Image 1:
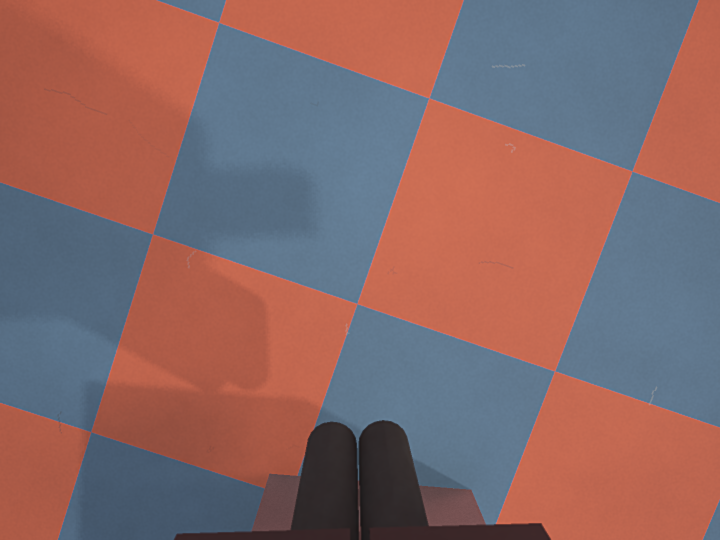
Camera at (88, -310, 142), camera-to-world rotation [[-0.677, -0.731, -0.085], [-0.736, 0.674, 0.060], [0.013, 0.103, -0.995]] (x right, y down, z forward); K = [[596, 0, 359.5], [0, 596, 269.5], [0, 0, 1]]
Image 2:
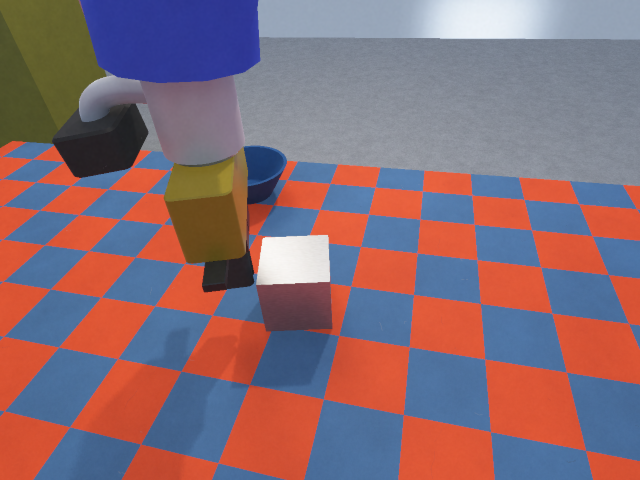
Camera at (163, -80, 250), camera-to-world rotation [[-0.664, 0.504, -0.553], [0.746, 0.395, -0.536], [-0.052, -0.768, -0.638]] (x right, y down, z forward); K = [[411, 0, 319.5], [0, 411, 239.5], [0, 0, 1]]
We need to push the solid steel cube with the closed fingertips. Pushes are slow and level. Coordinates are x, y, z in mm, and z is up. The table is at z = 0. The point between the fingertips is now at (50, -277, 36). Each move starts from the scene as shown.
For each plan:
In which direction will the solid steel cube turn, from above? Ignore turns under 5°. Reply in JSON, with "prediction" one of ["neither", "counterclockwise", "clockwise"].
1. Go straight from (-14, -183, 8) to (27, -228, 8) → {"prediction": "clockwise"}
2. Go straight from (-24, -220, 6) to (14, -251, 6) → {"prediction": "counterclockwise"}
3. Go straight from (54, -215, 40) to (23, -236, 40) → {"prediction": "counterclockwise"}
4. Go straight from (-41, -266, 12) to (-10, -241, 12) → {"prediction": "clockwise"}
